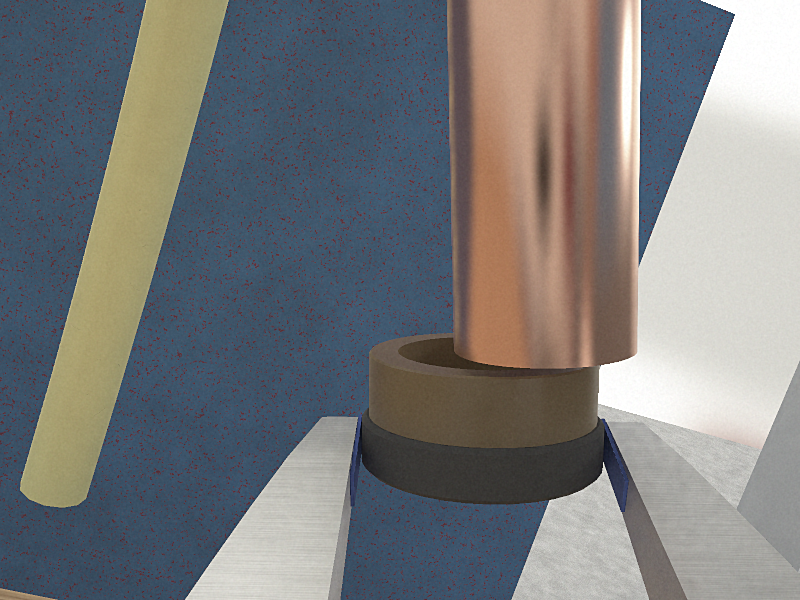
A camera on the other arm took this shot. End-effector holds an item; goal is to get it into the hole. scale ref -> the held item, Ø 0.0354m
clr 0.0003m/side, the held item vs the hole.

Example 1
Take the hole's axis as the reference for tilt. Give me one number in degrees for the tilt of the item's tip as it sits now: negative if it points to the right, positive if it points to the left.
-2°
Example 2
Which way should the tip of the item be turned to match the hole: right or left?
Left
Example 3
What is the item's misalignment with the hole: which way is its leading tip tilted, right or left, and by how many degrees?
Right, 2 degrees
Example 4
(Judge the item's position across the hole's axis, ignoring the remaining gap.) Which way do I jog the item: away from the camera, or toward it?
away
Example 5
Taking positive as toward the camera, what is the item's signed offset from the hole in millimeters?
+10.3 mm
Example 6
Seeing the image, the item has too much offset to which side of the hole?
The right
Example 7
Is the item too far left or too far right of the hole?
right
